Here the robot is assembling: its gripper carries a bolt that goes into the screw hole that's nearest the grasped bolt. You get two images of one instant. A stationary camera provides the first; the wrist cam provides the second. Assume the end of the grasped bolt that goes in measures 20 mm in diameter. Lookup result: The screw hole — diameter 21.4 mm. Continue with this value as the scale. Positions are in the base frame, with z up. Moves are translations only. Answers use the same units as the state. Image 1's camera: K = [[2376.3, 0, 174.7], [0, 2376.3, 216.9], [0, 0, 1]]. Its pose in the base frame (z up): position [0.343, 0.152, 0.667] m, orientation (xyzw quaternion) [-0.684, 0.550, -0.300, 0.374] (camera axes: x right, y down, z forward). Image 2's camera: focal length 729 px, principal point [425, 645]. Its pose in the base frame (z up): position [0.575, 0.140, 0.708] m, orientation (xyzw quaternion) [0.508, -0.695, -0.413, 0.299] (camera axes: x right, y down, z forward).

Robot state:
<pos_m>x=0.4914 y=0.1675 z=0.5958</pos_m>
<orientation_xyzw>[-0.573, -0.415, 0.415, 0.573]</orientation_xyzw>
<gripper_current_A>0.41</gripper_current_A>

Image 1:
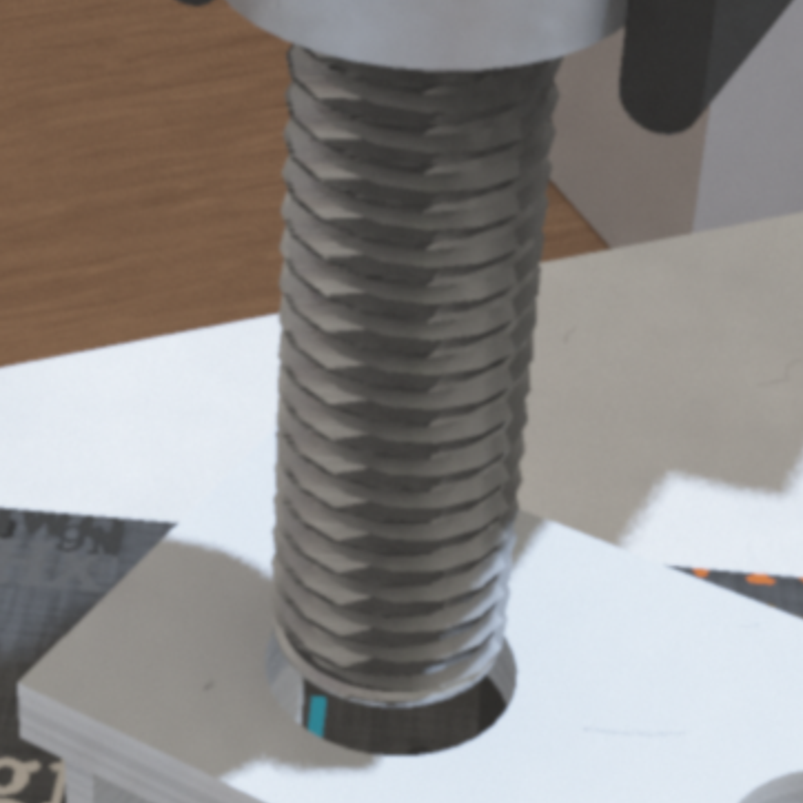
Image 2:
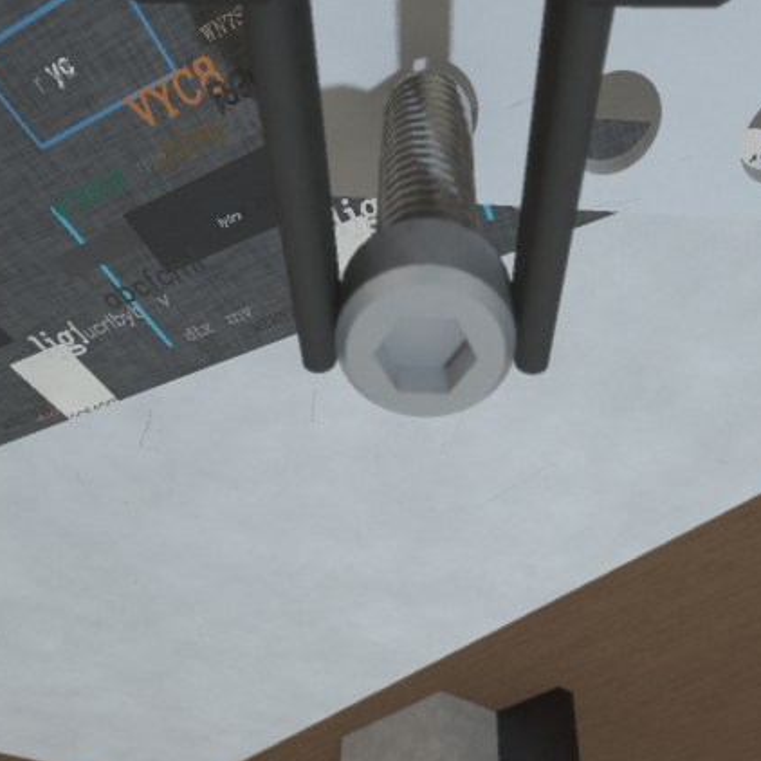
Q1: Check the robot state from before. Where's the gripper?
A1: x=0.4914 y=0.1675 z=0.5958

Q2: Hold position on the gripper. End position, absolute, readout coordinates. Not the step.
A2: x=0.4914 y=0.1675 z=0.5958

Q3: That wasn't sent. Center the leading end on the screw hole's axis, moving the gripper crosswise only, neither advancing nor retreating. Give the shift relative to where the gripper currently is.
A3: x=-0.0007 y=-0.0006 z=0.0000
